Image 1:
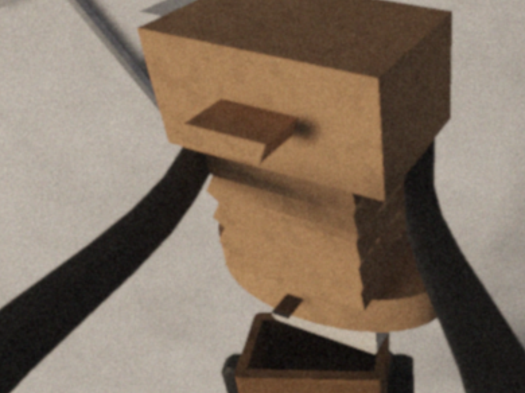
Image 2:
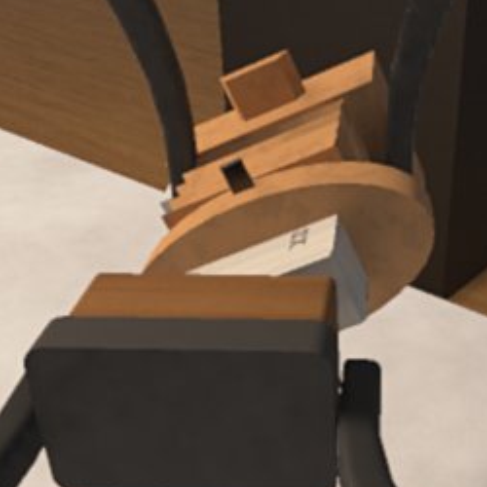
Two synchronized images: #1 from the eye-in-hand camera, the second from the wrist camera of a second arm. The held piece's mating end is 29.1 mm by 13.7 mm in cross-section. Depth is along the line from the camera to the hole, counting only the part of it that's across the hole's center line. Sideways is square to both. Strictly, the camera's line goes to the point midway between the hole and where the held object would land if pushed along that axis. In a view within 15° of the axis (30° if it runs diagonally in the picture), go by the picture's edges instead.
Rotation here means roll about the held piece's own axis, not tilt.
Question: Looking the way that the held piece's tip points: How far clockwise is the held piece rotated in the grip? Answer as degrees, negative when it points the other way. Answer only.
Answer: 22
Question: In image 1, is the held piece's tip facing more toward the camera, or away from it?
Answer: away
